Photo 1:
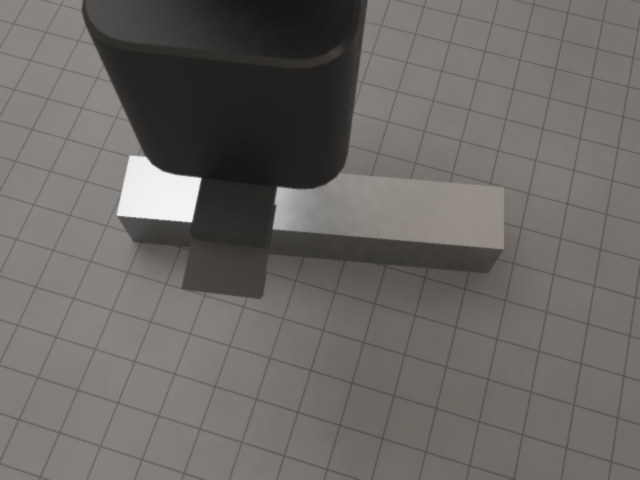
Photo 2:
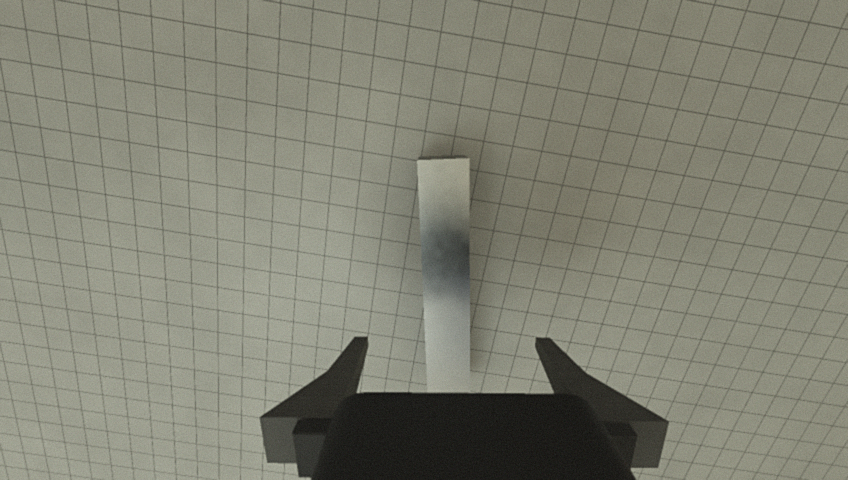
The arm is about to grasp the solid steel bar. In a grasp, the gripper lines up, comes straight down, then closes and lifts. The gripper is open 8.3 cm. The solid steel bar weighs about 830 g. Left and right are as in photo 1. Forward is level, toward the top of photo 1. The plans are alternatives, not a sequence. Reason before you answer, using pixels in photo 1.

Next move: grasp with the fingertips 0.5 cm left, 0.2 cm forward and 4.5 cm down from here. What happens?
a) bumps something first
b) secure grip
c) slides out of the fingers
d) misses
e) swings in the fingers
Open fingertips: (252, 310) and (283, 127)
Their height above the table: 1.0 cm
Way in: clear.
The fingers overlap it by 1.8 cm from their tips.
Width at the pads: 2.5 cm
Once gripped, the pads press on it head-on.
Weight: about 830 g
Center of mass: (312, 215), 1.8 cm horizontally from the middle of where it's gripped
The pads can hold that.
Answer: b

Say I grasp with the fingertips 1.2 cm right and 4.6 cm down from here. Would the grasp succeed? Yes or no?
Open fingertips: (296, 315) and (323, 132)
Their height above the table: 0.9 cm
Way in: clear.
The fingers overlap it by 1.8 cm from their tips.
Width at the pads: 2.6 cm
Once gripped, the pads press on it head-on.
Weight: about 830 g
Center of mass: (312, 215), 0.1 cm horizontally from the middle of where it's gripped
The pads can hold that.
Answer: Yes
